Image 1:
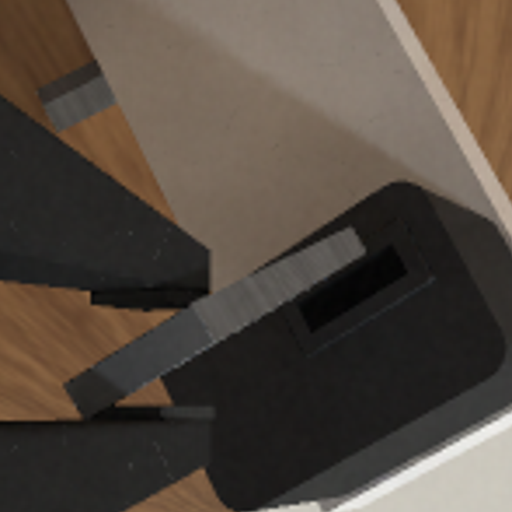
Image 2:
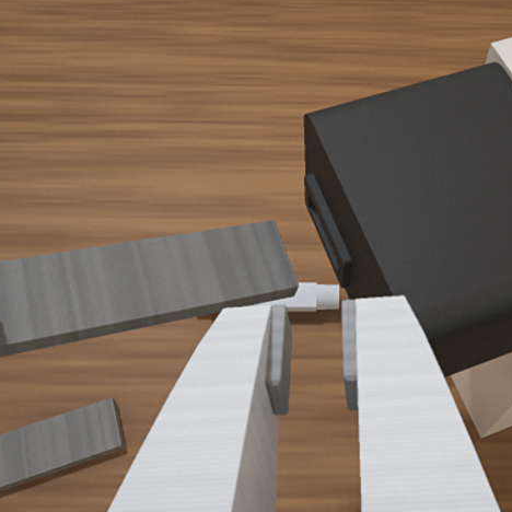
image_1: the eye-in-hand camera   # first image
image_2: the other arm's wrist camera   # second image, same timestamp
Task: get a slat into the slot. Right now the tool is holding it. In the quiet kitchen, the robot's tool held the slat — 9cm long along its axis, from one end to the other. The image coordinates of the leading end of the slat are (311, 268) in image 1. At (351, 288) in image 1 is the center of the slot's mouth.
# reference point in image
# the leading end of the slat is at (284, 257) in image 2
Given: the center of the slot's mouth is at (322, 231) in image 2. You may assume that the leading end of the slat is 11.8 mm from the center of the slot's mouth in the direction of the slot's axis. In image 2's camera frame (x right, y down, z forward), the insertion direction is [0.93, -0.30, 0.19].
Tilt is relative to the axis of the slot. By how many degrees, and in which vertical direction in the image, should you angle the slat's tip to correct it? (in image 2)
7° up
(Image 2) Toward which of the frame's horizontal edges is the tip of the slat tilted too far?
Toward the bottom edge
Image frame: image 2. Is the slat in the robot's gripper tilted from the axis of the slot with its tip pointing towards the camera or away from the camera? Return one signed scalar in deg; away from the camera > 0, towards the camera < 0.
13
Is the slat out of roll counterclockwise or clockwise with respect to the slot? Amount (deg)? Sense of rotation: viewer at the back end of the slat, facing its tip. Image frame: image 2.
1 deg clockwise
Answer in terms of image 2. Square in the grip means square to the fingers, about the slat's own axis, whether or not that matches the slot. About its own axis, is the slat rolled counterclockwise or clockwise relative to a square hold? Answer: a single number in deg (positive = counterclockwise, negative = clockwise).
28
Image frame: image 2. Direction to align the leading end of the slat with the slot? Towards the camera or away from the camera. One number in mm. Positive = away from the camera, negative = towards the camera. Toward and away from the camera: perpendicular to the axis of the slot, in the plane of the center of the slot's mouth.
-3
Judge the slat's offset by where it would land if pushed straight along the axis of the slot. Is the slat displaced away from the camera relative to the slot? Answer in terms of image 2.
Yes
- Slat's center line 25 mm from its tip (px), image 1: (275, 288)
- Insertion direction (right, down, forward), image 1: [0.48, 0.00, 0.88]
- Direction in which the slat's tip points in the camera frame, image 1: [0.35, -0.23, 0.91]
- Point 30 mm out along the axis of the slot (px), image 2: (216, 265)
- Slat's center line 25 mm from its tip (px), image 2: (195, 273)
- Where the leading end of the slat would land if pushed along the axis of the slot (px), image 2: (324, 244)
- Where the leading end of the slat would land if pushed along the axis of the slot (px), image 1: (333, 274)
